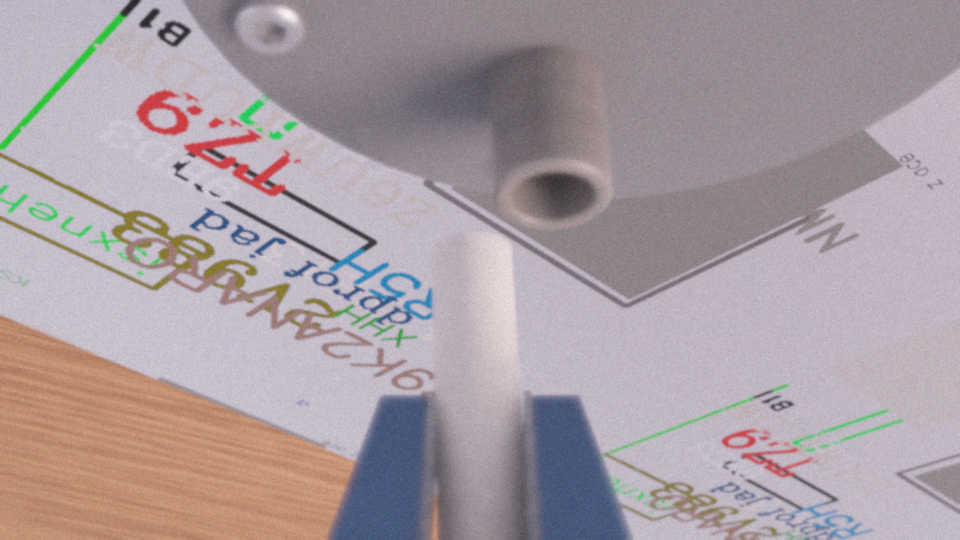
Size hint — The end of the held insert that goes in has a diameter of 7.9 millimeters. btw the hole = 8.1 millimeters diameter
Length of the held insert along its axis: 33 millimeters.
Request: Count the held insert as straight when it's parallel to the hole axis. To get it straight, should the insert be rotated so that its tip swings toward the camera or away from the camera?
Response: Away from the camera
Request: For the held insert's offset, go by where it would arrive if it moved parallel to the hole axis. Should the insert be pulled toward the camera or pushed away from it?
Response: pulled
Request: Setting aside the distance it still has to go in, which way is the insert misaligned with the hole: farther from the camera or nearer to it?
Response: Farther
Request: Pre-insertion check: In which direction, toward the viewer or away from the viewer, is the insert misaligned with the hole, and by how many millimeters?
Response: Away from the viewer, 4.8 mm
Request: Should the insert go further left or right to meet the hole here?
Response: right
